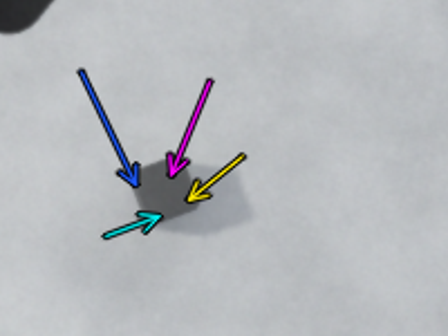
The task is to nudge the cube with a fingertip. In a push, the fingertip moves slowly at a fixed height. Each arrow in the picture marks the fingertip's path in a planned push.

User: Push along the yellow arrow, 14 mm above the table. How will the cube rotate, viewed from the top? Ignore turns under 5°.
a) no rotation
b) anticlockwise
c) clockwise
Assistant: c
